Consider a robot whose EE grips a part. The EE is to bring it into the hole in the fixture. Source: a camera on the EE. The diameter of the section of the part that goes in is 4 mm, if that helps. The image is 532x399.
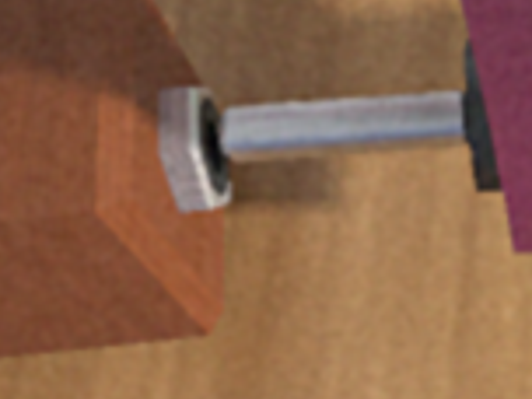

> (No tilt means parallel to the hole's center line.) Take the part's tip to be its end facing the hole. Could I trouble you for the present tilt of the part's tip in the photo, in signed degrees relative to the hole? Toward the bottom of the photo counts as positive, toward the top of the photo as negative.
-2°
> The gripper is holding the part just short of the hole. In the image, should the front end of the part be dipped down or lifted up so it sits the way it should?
down
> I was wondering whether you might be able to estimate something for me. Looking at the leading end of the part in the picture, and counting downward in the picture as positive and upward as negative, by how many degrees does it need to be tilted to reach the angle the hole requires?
+2°
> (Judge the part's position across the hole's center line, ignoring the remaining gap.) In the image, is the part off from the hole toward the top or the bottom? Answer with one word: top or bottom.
top
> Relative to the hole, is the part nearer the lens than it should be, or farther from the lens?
Nearer
